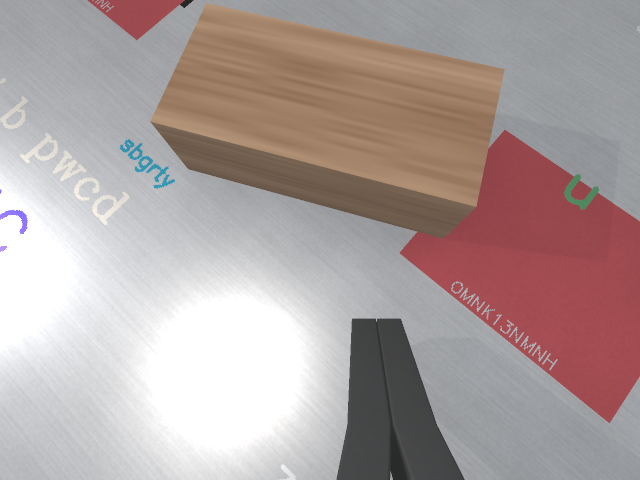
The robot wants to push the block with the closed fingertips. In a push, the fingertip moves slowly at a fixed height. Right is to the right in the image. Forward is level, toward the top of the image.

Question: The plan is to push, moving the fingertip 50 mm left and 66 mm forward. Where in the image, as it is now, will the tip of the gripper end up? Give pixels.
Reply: (184, 92)

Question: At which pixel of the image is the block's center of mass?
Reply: (328, 124)

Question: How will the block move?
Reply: It slides, and turns clockwise by about 25° (seen from above).

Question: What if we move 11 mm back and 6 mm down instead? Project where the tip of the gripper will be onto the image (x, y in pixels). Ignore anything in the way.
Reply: (374, 385)
